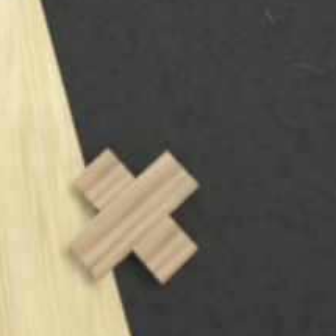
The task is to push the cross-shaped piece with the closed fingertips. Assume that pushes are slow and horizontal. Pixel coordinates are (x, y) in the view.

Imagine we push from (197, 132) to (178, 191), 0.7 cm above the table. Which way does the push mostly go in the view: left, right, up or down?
down

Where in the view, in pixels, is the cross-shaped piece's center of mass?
(134, 213)

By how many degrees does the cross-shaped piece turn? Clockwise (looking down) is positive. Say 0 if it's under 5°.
9
